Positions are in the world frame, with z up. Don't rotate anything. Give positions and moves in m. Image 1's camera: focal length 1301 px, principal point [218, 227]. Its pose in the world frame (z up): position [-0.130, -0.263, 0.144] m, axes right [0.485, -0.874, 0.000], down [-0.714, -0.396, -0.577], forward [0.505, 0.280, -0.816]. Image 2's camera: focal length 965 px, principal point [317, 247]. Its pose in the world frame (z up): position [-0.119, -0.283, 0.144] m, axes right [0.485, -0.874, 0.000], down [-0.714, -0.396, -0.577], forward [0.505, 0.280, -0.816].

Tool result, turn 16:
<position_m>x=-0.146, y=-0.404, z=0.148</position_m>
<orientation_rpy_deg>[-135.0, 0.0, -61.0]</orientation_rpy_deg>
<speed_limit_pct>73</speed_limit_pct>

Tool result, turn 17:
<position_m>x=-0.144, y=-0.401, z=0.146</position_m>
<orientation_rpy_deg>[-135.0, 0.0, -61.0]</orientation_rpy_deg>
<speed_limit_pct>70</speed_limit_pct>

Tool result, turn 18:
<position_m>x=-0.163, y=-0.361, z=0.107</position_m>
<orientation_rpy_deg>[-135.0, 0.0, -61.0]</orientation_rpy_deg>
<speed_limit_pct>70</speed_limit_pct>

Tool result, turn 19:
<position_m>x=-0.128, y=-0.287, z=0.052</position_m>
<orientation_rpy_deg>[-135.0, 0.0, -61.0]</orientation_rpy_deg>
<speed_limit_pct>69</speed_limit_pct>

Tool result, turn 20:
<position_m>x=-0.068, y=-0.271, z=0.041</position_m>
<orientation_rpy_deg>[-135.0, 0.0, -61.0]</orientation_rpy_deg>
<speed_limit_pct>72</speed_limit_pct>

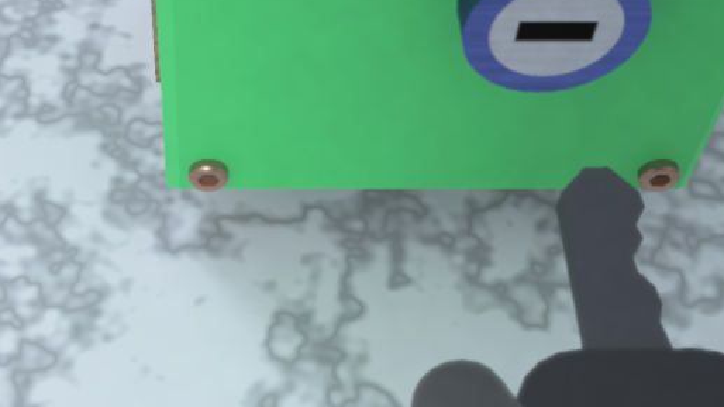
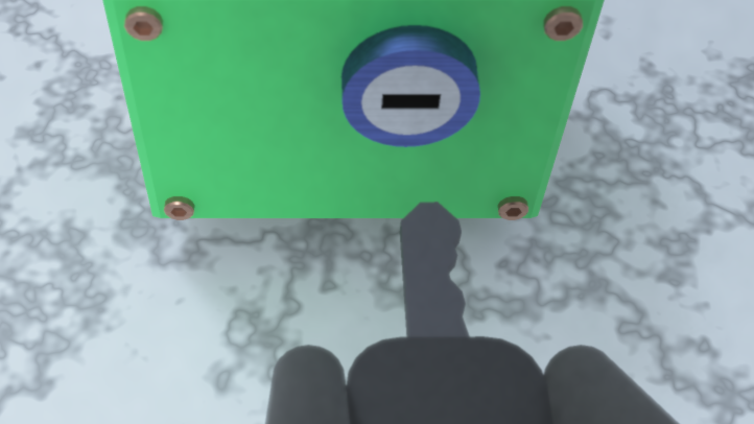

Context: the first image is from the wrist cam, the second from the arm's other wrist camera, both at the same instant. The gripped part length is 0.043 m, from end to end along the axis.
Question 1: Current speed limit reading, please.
72%
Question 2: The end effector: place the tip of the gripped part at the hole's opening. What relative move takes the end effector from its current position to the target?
x=0.014, y=0.010, z=0.002
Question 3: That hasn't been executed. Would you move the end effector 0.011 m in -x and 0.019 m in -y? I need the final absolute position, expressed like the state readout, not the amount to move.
x=-0.079, y=-0.290, z=0.041
